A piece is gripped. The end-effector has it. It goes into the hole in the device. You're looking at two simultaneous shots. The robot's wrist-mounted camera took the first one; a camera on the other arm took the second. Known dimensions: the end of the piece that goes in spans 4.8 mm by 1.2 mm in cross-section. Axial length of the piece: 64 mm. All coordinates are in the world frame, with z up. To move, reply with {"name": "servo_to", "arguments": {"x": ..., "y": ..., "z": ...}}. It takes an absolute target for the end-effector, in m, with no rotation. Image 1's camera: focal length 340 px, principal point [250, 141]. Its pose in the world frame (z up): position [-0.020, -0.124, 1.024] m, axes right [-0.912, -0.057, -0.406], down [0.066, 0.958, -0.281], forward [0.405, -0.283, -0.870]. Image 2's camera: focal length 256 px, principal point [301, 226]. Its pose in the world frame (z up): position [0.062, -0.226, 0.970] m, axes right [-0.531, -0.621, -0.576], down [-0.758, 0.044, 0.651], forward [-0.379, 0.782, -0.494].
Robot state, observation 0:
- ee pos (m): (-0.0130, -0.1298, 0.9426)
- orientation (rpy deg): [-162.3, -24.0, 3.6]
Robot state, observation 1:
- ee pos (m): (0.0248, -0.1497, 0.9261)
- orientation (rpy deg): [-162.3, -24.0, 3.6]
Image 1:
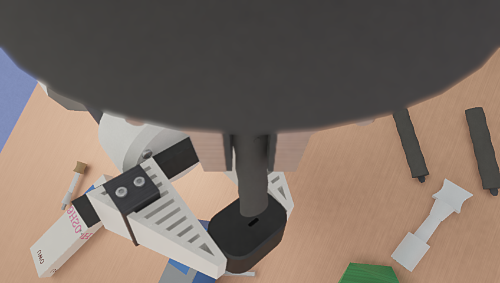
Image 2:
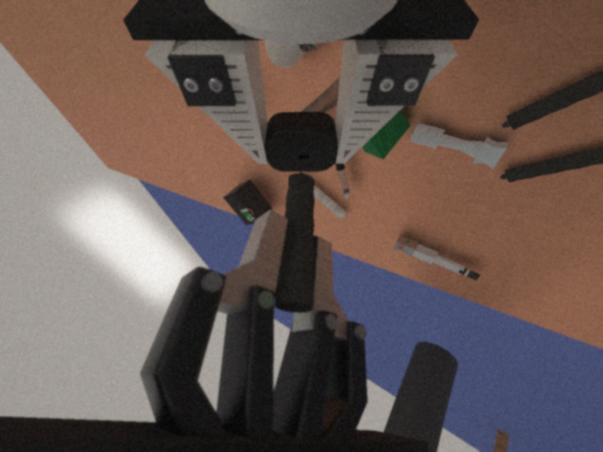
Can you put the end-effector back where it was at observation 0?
{"name": "servo_to", "arguments": {"x": -0.0130, "y": -0.1298, "z": 0.9426}}

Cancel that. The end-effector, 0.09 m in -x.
{"name": "servo_to", "arguments": {"x": -0.0652, "y": -0.1497, "z": 0.9261}}
